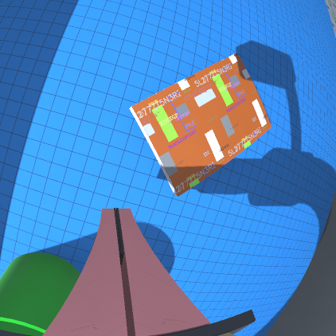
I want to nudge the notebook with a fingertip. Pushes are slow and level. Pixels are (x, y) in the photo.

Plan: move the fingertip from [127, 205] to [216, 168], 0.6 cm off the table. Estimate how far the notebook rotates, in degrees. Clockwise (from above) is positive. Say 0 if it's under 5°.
-26

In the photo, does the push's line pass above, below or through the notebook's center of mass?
Below it

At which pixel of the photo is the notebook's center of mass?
[212, 117]

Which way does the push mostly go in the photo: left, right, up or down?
right
